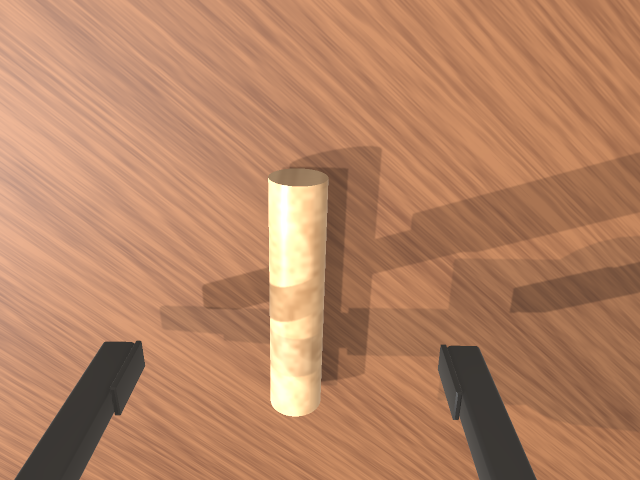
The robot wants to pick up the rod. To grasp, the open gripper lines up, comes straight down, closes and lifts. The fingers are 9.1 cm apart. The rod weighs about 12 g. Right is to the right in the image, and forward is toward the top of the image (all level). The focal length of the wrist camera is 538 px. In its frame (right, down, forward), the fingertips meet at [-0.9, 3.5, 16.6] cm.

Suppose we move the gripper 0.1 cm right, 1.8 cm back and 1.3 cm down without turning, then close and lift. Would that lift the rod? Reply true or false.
true

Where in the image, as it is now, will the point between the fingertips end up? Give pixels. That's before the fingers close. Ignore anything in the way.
[297, 375]

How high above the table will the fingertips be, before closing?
0.9 cm
